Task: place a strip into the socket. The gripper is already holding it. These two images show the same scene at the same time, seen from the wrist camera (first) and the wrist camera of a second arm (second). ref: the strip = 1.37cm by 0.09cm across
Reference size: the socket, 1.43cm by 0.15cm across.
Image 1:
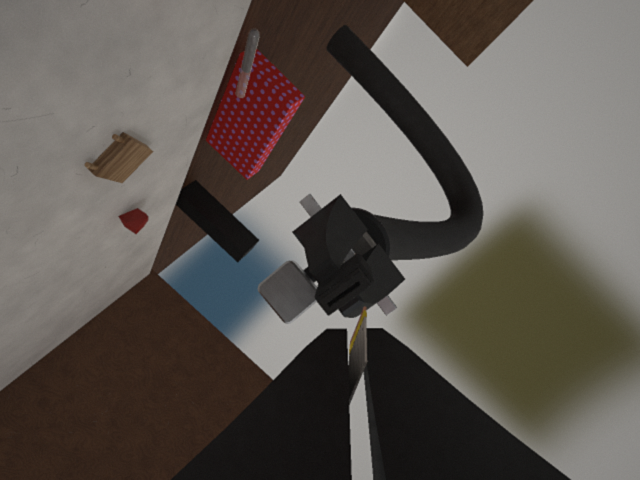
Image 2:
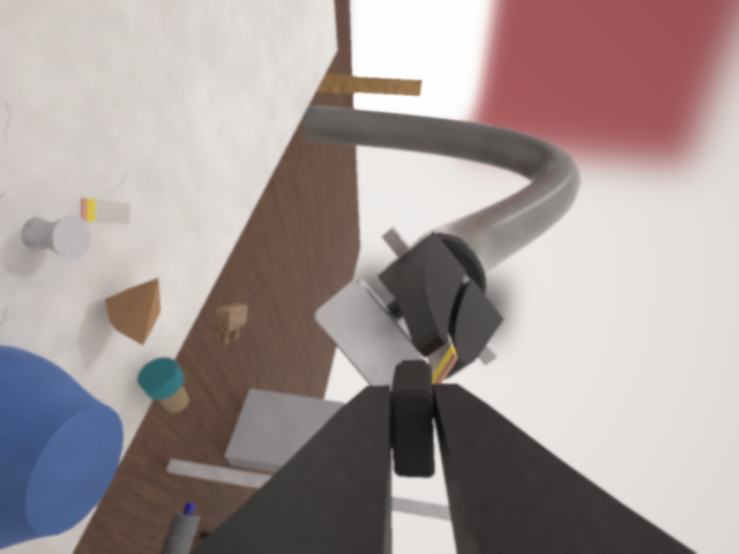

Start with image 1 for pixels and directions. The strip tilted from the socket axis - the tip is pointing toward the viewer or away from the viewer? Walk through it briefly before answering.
Tip at (358, 324)
30 mm back along its center line: (356, 366)
If it were straight, that would be at (360, 371)
The difference has a component of 5.1 px toward the viewer
At about 3.54 px/mm, that's 5.1 / 3.54 = 1.4 mm
Its rear end leans asin(1.4 / 30) = 3° that way, so its tip points away from the viewer
Answer: away
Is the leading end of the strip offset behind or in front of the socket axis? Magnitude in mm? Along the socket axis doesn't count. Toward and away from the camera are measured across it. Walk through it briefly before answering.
Tip at (358, 324), socket at (343, 294)
Gap along the axis ≈ 10.1 mm
Pushed straight in, it lands at (357, 313)
Its miss has a component of 19.4 px away from the viewer
Scale that way ≈ 2.58 px/mm
Offset = 19.4 / 2.58 = 7.5 mm
Answer: 7.5 mm behind
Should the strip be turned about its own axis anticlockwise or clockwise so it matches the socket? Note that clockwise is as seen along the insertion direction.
clockwise
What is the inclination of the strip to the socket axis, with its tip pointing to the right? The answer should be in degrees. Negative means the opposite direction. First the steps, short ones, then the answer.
Tip at (358, 324)
30 mm back along its center line: (356, 366)
If it were straight, that would be at (360, 371)
The difference has a component of 4.5 px to the left
At about 3.86 px/mm, that's 4.5 / 3.86 = 1.2 mm
Its rear end leans asin(1.2 / 30) = 2° that way, so its tip points to the right
Answer: 2
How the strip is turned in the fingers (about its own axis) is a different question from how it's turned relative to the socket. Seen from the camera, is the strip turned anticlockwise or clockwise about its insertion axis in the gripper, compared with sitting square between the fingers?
Clockwise
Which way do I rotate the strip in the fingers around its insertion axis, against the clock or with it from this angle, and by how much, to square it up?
Against the clock, 22°
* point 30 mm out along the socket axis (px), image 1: (342, 328)
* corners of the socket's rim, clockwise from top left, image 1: (327, 303), (358, 281), (360, 284), (329, 306)
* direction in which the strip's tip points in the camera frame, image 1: [0.12, -0.13, 0.98]
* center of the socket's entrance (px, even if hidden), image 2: (415, 391)
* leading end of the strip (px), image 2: (444, 375)
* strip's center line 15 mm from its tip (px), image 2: (440, 357)
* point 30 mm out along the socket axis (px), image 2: (417, 353)
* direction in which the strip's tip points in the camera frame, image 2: [-0.07, 0.19, -0.98]
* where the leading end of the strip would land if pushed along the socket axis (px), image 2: (446, 390)
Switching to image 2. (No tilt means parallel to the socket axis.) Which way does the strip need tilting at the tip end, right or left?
Left
